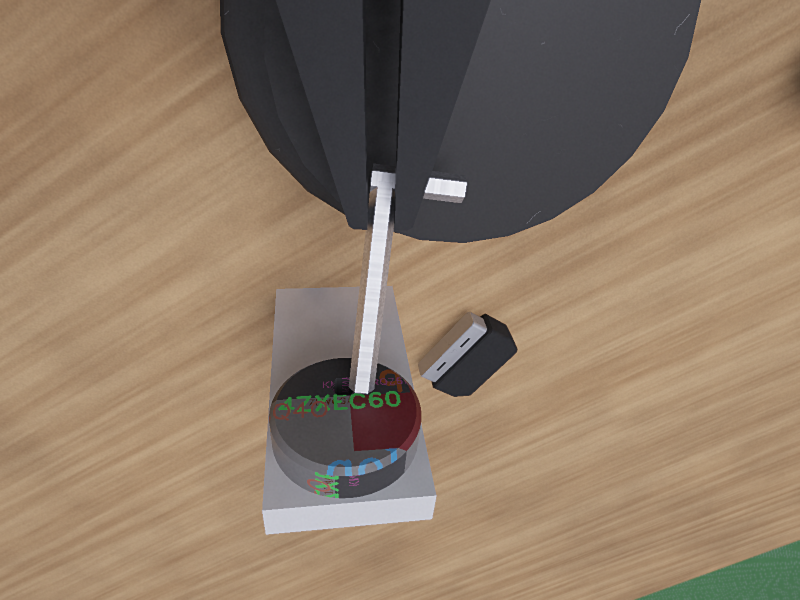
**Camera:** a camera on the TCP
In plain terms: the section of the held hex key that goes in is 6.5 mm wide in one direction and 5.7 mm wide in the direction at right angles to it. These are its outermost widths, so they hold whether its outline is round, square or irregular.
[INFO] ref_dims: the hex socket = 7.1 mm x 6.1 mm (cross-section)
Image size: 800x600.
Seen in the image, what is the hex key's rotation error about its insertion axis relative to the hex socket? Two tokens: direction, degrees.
clockwise 6
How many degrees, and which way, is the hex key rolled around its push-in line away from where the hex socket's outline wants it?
6° clockwise.
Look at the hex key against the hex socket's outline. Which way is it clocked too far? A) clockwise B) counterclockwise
A
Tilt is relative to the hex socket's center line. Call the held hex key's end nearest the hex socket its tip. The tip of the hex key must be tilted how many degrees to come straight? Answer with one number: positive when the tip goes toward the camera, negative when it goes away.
-24°
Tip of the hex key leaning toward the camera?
Yes
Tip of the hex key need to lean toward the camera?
No
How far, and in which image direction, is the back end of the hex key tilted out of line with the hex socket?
5° to the right
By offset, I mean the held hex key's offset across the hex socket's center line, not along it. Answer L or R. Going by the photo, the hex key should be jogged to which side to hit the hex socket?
L
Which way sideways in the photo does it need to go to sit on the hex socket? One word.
left
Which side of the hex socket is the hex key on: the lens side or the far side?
the lens side
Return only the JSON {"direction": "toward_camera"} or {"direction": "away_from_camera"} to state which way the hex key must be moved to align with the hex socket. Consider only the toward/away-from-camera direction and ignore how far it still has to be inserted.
{"direction": "away_from_camera"}
